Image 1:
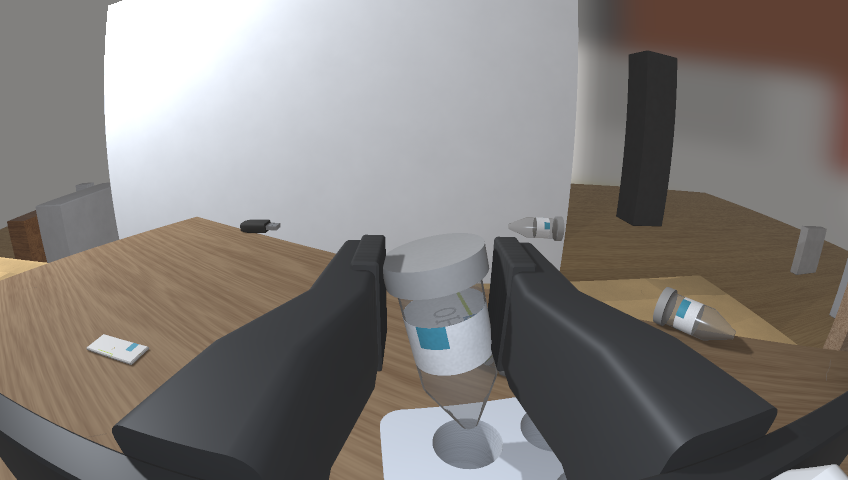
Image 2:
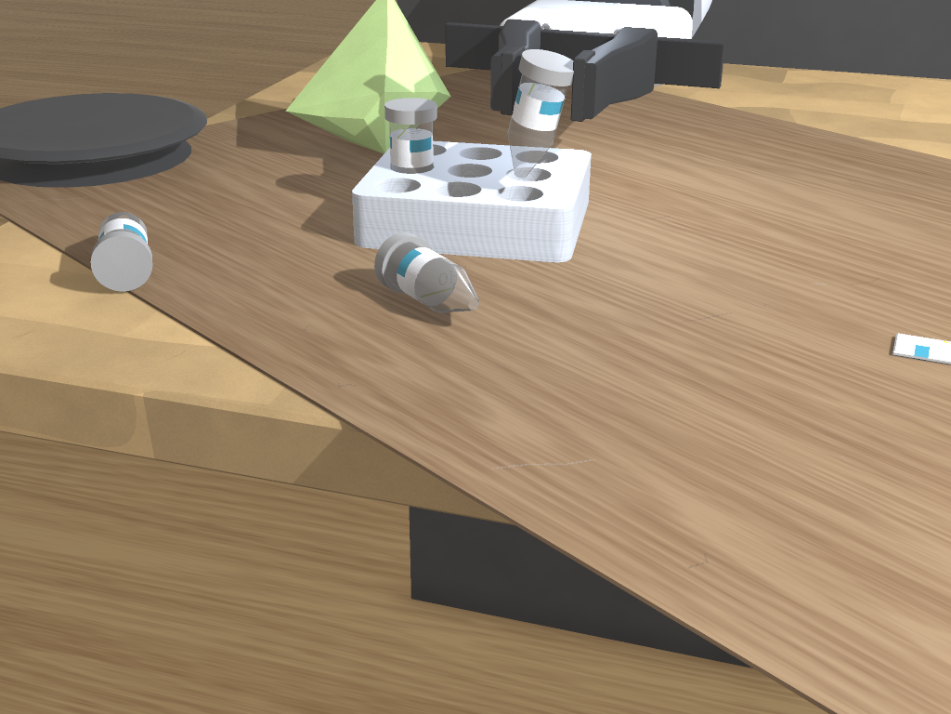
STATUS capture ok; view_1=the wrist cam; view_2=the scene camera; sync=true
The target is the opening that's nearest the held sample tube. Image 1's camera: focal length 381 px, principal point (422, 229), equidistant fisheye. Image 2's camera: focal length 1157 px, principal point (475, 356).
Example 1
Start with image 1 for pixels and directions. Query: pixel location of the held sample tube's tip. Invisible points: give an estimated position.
(469, 423)
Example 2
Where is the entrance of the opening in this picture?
(467, 442)
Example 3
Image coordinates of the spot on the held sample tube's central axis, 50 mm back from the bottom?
(433, 259)
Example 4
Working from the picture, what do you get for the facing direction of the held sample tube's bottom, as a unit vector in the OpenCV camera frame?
[0.21, 0.95, 0.25]
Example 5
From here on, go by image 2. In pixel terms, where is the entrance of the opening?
(519, 193)
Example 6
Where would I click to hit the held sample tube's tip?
(520, 175)
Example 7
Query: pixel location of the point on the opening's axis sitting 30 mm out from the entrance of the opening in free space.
(521, 125)
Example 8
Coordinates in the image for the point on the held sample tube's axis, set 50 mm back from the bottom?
(548, 65)
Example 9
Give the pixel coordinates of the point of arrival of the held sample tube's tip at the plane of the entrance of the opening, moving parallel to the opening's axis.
(519, 193)
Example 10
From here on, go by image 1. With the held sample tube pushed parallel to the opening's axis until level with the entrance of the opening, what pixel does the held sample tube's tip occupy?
(467, 441)
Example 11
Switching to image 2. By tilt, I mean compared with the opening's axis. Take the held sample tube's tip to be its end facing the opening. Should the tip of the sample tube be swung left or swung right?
It should be swung right.
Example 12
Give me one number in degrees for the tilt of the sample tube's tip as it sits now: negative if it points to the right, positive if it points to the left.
+12°
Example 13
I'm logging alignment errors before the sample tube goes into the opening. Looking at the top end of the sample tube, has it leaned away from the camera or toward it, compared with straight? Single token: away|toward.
toward
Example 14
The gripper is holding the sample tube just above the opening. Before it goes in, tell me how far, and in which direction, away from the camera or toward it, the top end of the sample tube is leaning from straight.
6 degrees, toward the camera
